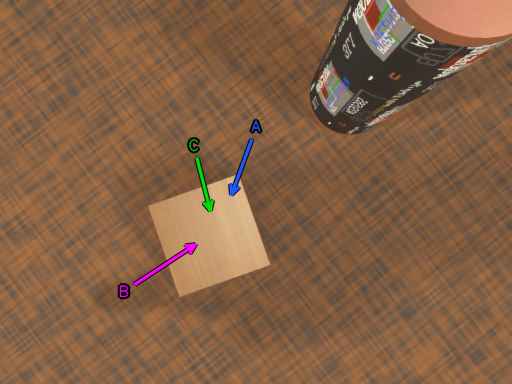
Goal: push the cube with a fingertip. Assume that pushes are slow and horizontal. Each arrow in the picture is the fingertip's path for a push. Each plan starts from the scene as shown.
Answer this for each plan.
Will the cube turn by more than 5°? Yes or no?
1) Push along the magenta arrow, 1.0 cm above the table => No
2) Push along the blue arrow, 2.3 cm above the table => No
